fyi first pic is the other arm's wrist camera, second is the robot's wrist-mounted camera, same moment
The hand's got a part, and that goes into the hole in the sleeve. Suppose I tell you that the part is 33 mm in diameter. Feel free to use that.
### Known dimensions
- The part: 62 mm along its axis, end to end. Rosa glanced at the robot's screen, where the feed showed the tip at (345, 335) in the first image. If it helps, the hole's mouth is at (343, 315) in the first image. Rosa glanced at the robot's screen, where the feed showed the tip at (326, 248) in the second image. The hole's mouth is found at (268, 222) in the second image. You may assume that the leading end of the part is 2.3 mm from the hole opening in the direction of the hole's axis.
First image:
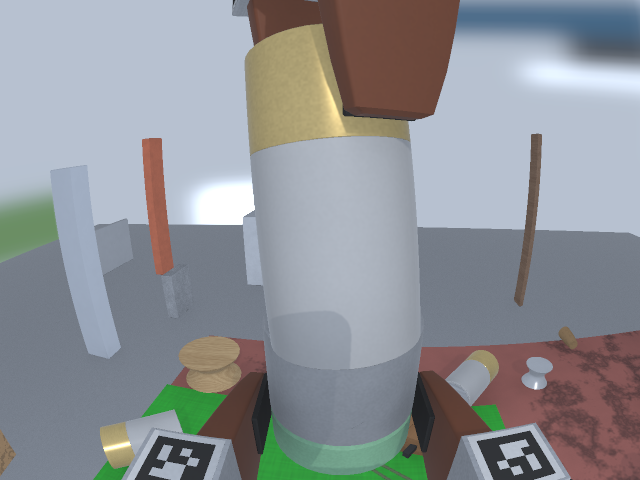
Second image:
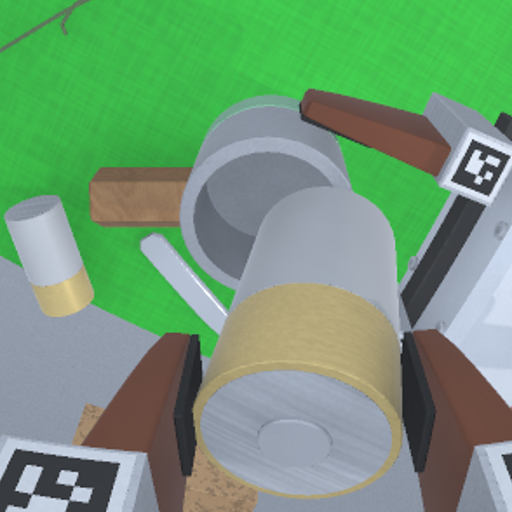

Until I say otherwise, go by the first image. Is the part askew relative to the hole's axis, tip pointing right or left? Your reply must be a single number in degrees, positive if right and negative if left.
5

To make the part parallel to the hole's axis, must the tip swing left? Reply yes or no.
Yes

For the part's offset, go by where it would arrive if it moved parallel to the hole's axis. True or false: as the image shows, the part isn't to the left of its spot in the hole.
True

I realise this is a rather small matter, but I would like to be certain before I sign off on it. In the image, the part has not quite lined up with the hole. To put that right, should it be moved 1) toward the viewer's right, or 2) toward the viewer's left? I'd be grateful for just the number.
2

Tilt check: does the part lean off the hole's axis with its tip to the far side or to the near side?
Near side

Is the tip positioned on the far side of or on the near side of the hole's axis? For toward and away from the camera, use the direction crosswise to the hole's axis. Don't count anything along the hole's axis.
Near side

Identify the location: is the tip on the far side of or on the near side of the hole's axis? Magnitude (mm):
14.9 mm to the near side

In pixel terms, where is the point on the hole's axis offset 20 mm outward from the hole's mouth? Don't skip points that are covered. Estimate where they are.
(344, 241)

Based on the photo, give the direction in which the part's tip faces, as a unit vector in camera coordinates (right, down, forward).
[0.09, 0.99, 0.12]

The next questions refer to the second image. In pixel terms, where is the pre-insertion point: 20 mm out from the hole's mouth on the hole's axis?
(266, 264)

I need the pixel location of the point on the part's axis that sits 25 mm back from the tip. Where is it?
(316, 309)

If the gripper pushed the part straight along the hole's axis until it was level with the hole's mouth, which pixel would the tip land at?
(325, 244)

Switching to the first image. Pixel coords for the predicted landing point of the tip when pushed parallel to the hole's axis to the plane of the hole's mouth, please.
(345, 344)

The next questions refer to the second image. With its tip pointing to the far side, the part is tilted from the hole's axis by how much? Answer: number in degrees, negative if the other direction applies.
-1
